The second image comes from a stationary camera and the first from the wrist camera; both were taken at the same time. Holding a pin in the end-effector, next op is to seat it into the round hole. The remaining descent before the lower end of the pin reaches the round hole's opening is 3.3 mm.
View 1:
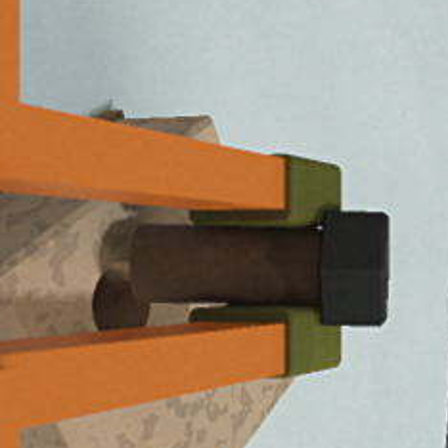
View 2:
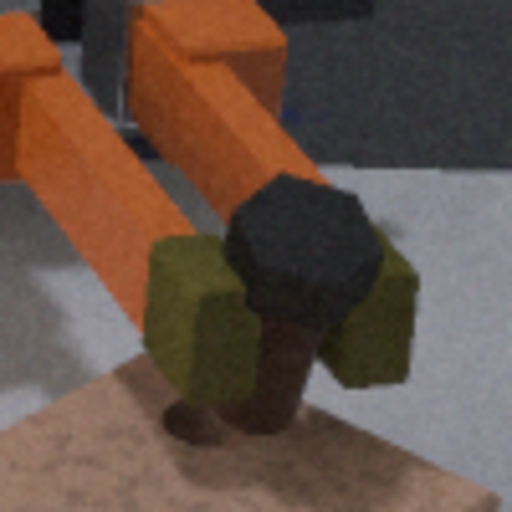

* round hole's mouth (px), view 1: (122, 303)
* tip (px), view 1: (141, 263)
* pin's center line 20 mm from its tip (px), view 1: (272, 266)
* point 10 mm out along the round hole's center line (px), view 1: (177, 304)
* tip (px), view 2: (252, 399)
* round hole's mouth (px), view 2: (207, 423)
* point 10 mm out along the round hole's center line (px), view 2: (213, 362)
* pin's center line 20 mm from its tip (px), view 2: (282, 311)
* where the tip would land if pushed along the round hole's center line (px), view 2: (250, 420)
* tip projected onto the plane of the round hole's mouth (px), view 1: (123, 263)
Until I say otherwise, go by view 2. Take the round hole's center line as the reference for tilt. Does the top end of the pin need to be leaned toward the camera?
No
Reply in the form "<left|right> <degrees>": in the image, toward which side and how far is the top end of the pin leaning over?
right 8
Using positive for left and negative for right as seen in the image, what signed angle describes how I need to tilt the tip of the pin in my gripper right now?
-8°
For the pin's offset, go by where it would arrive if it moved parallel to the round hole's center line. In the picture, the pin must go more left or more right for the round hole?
More left
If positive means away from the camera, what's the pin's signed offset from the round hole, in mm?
+2.7 mm
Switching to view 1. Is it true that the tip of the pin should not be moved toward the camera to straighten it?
Yes
